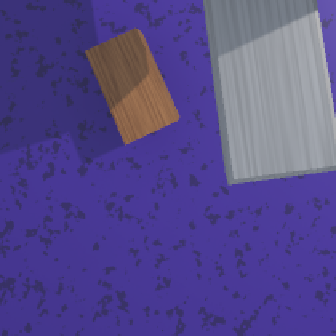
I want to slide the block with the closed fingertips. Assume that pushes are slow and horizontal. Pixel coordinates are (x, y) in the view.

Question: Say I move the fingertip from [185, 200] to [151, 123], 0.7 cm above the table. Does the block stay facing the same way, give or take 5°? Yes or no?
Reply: Yes
